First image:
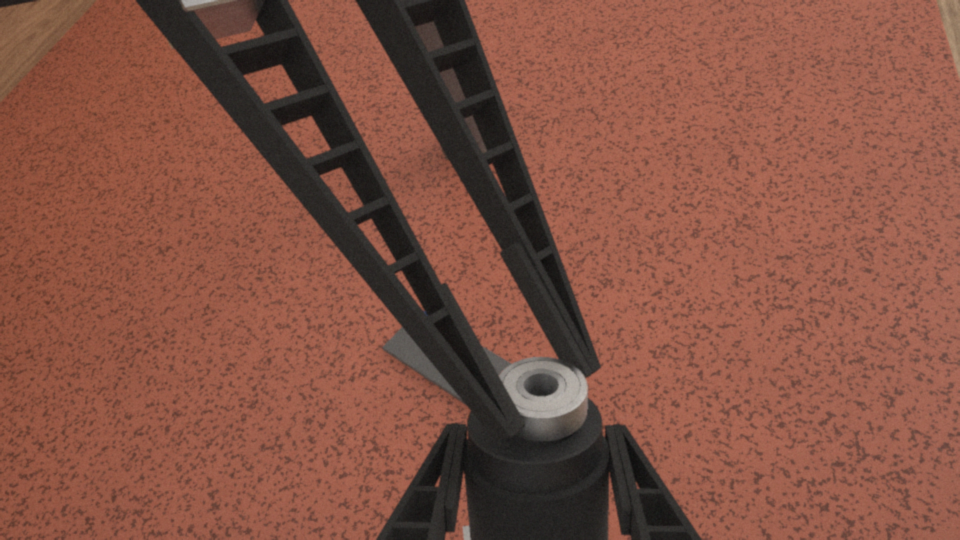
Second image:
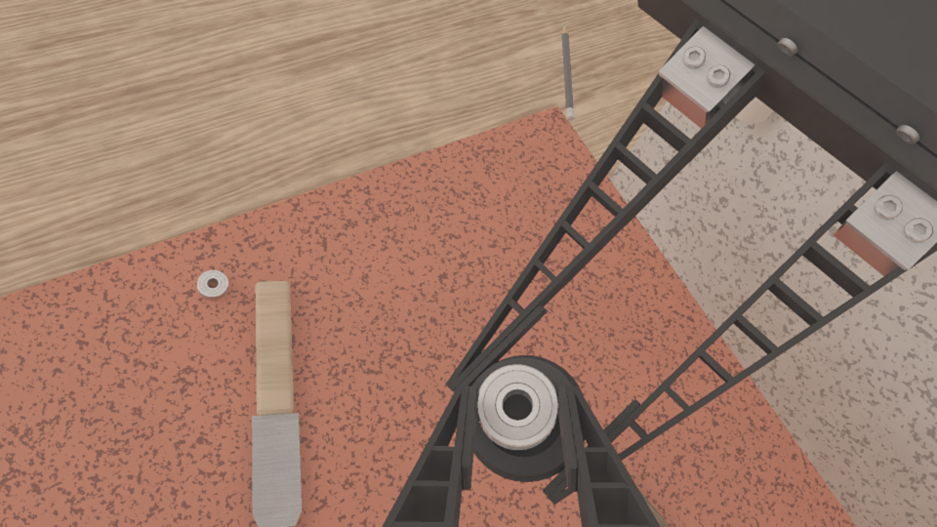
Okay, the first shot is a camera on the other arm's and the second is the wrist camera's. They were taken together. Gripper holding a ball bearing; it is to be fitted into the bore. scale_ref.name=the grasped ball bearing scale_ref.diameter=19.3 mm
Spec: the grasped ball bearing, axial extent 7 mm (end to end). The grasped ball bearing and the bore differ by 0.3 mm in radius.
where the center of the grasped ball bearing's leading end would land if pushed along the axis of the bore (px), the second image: (518, 410)
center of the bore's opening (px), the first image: (534, 418)
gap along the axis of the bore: 2.5 mm
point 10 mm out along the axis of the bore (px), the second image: (520, 412)
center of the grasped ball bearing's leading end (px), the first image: (541, 408)
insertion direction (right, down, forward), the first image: [0.07, 0.91, 0.42]
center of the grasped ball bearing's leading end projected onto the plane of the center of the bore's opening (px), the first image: (541, 418)
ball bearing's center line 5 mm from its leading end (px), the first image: (541, 390)
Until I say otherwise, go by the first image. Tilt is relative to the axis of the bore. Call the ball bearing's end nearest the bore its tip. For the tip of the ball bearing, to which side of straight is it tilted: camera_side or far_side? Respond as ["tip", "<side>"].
["tip", "far_side"]
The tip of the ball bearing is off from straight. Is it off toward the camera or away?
away
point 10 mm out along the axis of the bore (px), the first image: (532, 379)
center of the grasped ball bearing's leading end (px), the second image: (517, 409)
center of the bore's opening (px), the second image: (522, 415)
